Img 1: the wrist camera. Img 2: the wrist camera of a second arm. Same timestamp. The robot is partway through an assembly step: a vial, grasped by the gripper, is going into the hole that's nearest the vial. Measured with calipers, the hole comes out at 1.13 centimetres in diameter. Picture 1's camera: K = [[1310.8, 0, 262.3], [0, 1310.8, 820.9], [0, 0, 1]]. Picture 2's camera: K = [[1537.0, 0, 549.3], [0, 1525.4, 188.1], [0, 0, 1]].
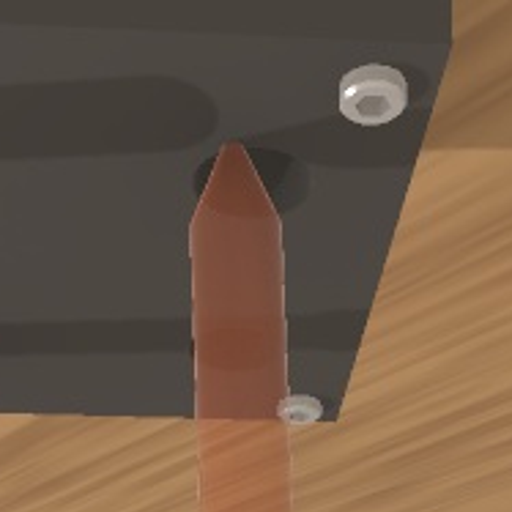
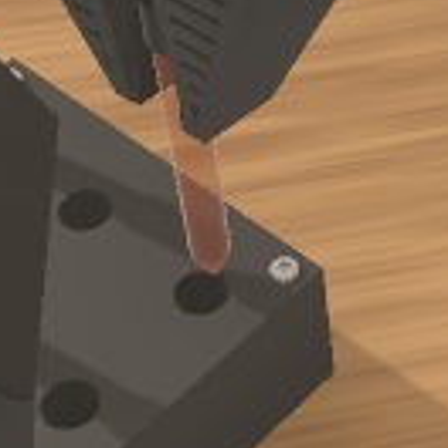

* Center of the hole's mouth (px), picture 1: [252, 184]
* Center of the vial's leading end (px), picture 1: [232, 149]
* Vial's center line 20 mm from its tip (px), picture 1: [241, 366]
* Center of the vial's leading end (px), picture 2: [213, 269]
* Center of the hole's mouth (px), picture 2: [201, 292]
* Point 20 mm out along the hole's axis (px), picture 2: [188, 230]
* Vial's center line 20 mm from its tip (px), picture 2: [203, 210]
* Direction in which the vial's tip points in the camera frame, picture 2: [-0.07, 0.62, 0.78]
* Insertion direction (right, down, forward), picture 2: [-0.05, 0.65, 0.76]
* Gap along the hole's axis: 0.2 mm
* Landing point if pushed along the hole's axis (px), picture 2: [213, 270]
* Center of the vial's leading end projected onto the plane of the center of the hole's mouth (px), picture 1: [232, 147]

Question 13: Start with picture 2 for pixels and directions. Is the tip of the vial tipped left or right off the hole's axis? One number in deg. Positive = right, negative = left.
-1

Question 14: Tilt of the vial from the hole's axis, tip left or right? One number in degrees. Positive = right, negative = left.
-1

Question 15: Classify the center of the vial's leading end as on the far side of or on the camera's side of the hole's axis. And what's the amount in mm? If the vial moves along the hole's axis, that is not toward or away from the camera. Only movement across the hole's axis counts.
4.9 mm to the far side

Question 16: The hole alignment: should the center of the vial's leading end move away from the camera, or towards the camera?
Towards

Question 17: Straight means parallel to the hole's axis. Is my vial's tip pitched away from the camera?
Yes.

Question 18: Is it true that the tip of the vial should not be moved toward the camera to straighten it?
No

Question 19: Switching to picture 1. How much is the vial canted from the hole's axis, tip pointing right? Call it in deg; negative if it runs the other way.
-2

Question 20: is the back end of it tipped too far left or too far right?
right
